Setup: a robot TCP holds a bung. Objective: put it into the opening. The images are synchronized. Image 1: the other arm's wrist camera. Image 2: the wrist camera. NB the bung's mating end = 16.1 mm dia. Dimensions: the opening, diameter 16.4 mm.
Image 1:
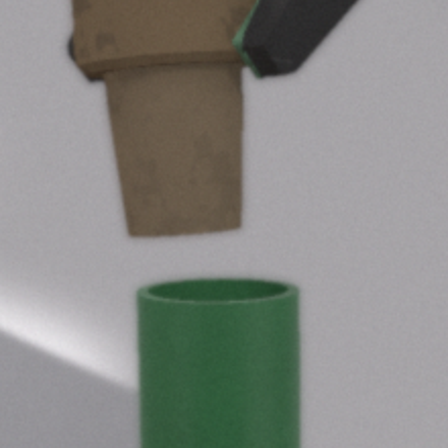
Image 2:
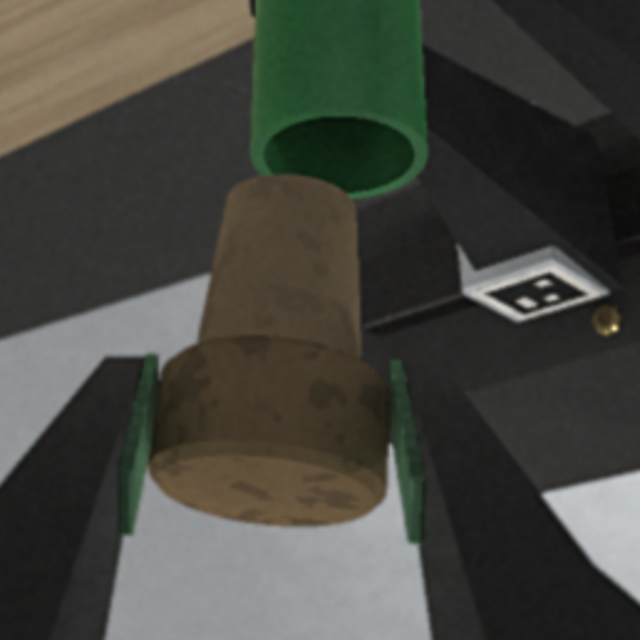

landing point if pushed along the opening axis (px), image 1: (186, 285)
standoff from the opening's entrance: 6.3 mm
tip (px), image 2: (291, 206)
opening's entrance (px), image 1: (218, 289)
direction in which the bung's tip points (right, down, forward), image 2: [0.11, -0.81, 0.58]
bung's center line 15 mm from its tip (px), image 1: (175, 103)
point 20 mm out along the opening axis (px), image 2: (340, 330)
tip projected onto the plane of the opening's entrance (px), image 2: (291, 155)
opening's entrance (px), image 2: (338, 156)
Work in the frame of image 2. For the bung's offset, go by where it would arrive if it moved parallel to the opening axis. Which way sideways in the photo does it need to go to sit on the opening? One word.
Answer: right
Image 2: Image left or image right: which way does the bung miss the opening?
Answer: Image left
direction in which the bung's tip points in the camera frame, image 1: [0.07, 0.99, 0.08]
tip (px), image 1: (185, 232)
